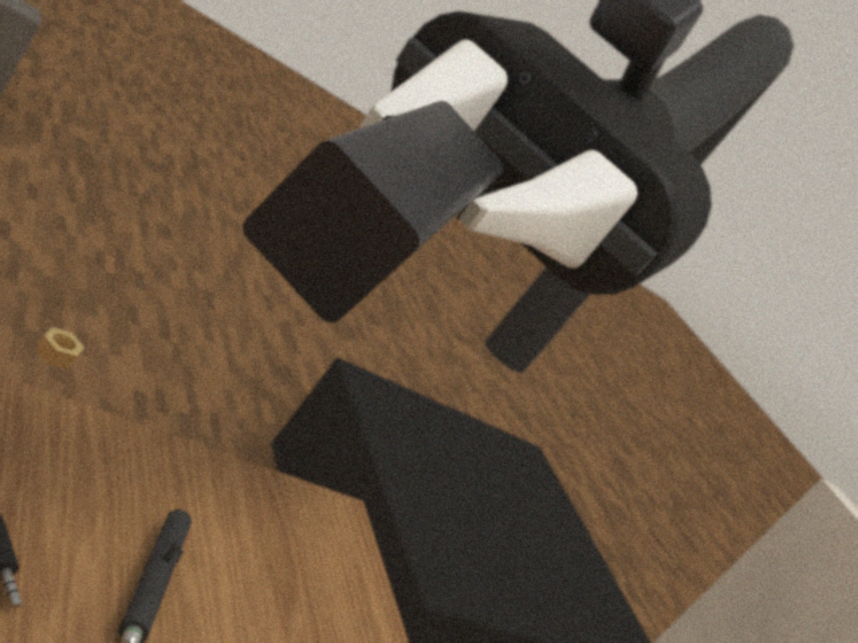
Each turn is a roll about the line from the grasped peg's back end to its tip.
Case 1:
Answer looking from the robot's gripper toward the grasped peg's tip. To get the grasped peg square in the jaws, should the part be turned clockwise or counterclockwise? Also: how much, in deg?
clockwise, 9°
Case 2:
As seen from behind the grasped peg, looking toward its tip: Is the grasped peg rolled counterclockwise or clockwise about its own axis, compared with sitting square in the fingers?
counterclockwise
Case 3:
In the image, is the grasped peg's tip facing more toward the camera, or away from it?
toward
